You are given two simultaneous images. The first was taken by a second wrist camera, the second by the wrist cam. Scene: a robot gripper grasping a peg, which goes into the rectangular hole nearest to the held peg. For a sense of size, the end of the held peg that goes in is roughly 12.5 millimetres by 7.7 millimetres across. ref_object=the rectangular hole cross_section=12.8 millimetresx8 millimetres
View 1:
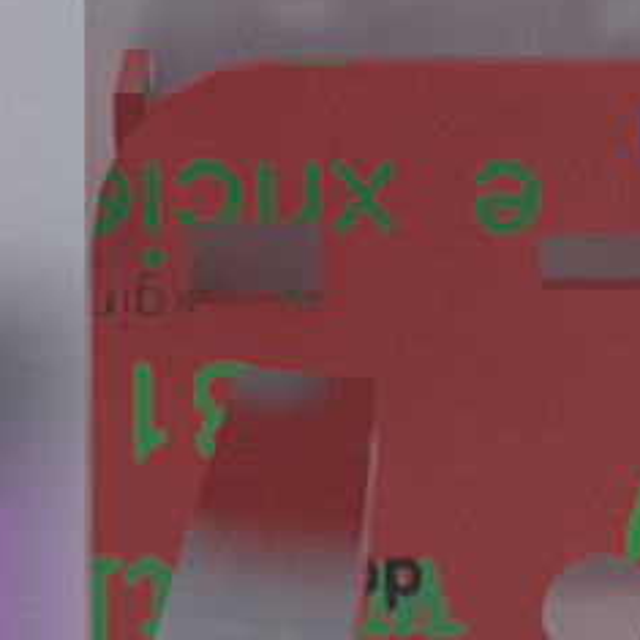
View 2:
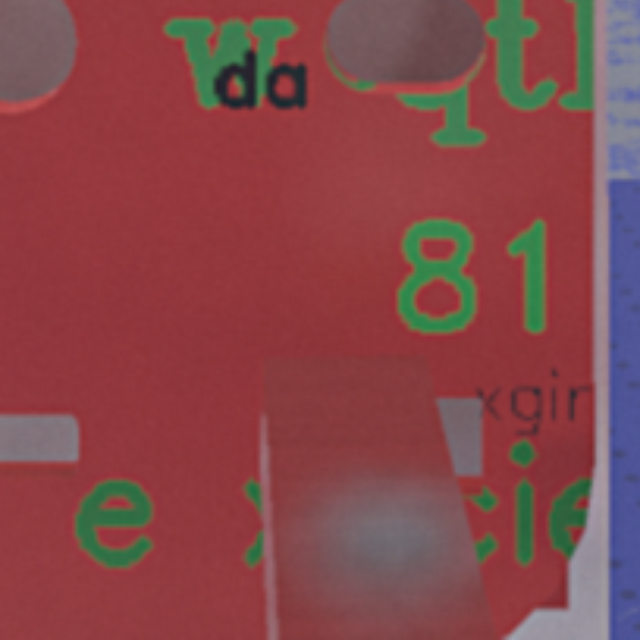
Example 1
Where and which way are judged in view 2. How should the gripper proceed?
Tilt the peg's back end 7° left, pivoting on its leading end. Shift the peg 5.4 mm right and 8.5 mm farther from the camera. Then push it straight in.
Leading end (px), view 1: (306, 416)
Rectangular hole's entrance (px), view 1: (255, 262)
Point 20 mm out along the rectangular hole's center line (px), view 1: (259, 338)
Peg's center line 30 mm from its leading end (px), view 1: (273, 587)
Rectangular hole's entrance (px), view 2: (405, 447)
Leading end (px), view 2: (343, 406)
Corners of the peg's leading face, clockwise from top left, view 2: (262, 357), (425, 354), (422, 454), (259, 459)
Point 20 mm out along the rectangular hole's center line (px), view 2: (395, 565)
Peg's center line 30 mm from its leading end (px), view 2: (371, 602)
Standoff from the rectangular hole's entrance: 13.8 mm
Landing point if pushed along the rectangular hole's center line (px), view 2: (354, 337)
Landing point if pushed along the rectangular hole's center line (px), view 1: (300, 357)
